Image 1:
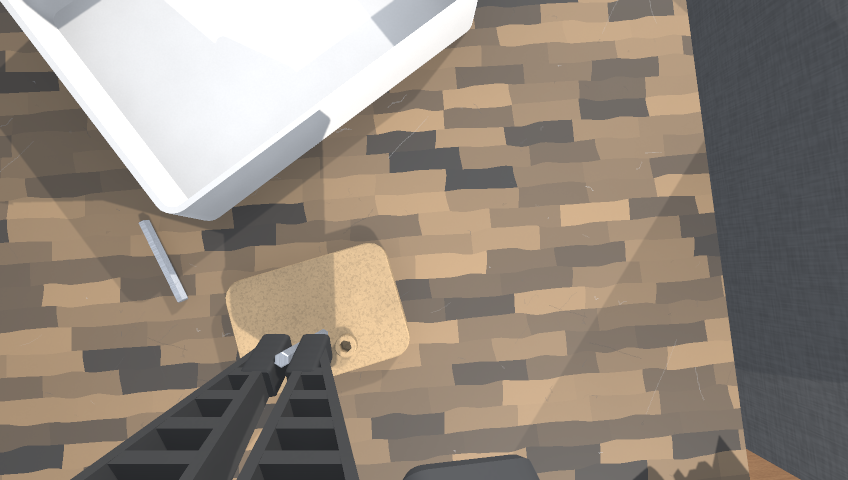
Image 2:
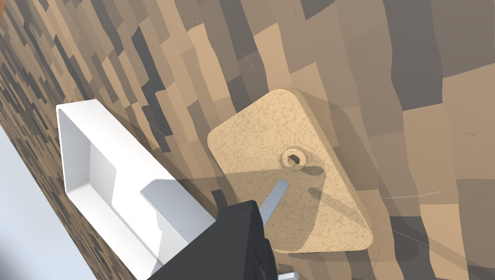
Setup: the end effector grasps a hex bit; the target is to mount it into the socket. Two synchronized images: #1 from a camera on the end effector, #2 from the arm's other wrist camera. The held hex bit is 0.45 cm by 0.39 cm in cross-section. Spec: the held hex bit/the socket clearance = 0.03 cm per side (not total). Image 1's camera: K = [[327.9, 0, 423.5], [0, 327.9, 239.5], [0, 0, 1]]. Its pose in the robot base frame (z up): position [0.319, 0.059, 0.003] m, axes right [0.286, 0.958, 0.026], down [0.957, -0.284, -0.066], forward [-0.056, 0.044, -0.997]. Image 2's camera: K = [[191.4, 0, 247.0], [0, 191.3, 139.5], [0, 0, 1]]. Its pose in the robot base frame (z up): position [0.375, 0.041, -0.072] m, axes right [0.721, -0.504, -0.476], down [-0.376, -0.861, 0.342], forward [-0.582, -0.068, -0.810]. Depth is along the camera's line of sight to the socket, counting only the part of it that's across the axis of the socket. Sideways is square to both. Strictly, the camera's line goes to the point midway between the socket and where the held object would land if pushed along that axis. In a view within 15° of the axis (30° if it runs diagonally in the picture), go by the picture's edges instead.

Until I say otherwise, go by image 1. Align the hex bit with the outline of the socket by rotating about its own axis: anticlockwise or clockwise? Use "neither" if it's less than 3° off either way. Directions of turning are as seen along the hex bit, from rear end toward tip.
anticlockwise
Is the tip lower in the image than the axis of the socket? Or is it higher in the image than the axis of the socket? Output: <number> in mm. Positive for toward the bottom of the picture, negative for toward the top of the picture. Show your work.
Tip at (323, 334), socket at (345, 346)
Gap along the axis ≈ 1.8 mm
Pushed straight in, it lands at (324, 333)
Its miss has a component of 13.4 px toward the top of the picture
Scale that way ≈ 2.49 px/mm
Offset = 13.4 / 2.49 = 5.4 mm
Final answer: -5.4
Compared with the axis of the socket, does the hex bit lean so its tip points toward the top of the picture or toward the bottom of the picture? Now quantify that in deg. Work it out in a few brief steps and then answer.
Tip at (323, 334)
30 mm back along its center line: (294, 352)
If it were straight, that would be at (296, 355)
The difference has a component of 3.3 px toward the top of the picture
At about 3.26 px/mm, that's 3.3 / 3.26 = 1.0 mm
Its rear end leans asin(1.0 / 30) = 2° that way, so its tip points toward the bottom of the picture
Final answer: down, 2°
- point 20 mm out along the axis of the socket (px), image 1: (333, 361)
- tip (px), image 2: (283, 183)
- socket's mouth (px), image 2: (293, 160)
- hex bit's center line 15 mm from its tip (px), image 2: (267, 209)
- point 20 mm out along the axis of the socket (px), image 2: (273, 191)
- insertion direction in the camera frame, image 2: [0.48, -0.34, 0.81]
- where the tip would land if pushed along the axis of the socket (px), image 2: (285, 181)
